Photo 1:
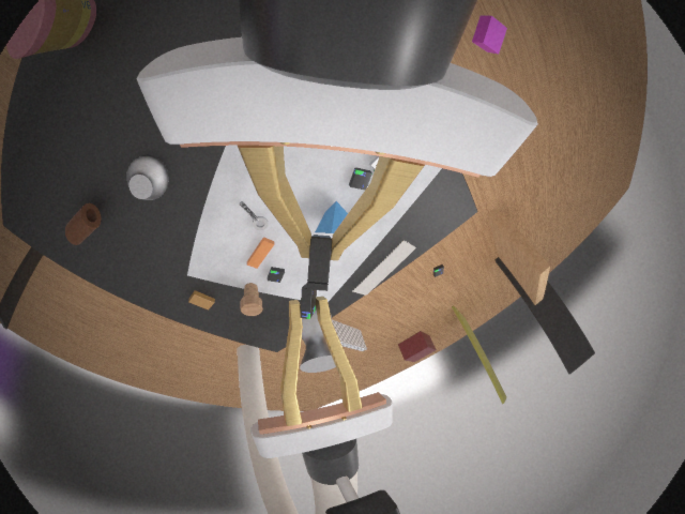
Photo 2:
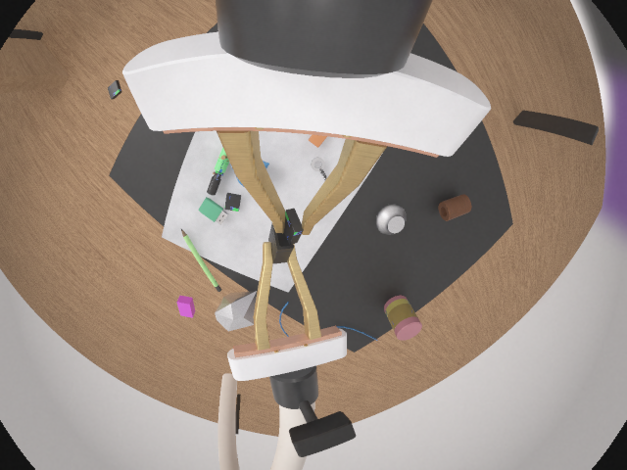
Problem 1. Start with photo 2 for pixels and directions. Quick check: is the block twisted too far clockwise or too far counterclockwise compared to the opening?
counterclockwise
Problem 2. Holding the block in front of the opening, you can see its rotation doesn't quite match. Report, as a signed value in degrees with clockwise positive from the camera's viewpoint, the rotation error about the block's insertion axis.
-10.1 degrees
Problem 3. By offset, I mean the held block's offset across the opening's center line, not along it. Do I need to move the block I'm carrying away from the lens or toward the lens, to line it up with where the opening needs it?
I need to move it toward the lens.
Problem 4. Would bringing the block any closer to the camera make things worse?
No
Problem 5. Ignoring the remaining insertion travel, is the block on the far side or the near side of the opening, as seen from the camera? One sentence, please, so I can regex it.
It is on the far side.
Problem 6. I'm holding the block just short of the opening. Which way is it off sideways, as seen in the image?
Right.
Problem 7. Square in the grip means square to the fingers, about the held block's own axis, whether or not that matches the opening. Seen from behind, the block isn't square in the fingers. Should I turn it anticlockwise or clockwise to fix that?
clockwise
